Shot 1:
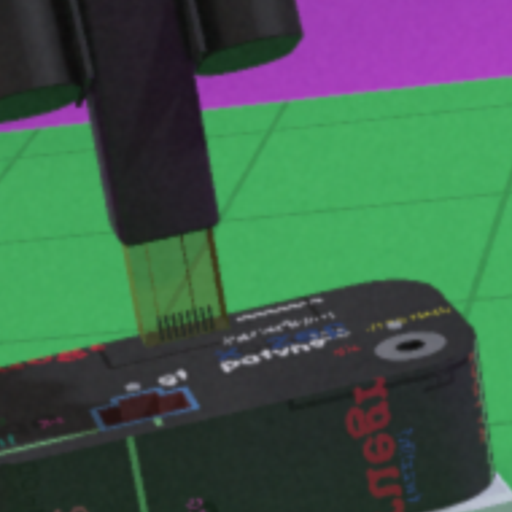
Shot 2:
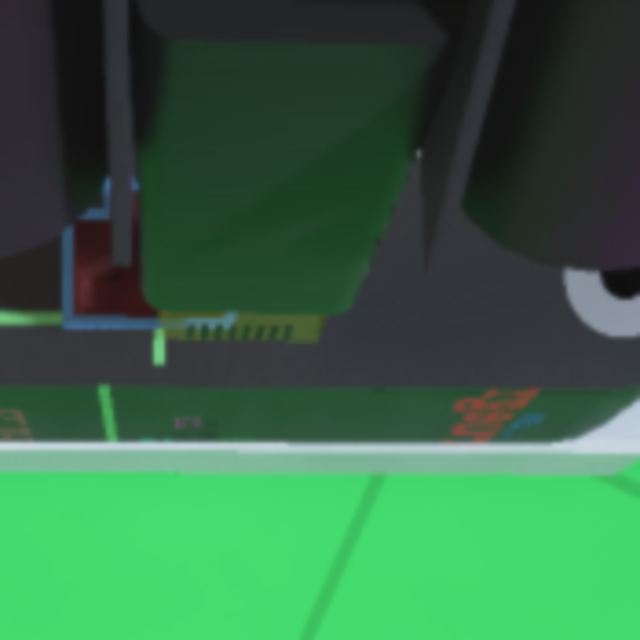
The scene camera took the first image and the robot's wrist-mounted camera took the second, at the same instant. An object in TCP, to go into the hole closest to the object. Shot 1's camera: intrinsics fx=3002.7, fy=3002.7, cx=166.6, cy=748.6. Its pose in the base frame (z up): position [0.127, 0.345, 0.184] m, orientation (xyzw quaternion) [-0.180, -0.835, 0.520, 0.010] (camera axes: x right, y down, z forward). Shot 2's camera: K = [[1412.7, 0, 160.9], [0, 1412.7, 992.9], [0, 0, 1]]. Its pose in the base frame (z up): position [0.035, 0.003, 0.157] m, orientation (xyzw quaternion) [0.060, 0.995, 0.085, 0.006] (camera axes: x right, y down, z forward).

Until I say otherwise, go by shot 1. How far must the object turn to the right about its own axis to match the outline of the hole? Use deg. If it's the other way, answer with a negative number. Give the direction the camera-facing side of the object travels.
0.7
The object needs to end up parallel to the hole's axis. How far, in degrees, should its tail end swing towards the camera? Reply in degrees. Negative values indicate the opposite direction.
0.0
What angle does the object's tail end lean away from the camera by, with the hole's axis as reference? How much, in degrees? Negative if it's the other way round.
0.0
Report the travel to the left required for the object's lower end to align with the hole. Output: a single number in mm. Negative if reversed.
7.3
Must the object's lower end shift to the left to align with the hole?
Yes
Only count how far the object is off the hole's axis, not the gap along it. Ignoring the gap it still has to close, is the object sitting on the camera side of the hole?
Yes
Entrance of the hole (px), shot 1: (144, 409)
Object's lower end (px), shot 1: (184, 331)
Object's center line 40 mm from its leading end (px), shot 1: (131, 42)
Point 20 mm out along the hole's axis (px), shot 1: (118, 272)
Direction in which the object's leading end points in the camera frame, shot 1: [0.17, 0.87, 0.46]
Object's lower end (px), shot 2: (238, 293)
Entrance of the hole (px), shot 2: (149, 268)
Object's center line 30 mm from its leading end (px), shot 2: (269, 110)
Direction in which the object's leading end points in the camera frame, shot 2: [0.00, -0.17, 0.99]
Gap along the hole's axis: 11.6 mm
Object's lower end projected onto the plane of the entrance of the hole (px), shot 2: (231, 338)
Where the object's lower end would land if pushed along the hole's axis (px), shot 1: (198, 410)
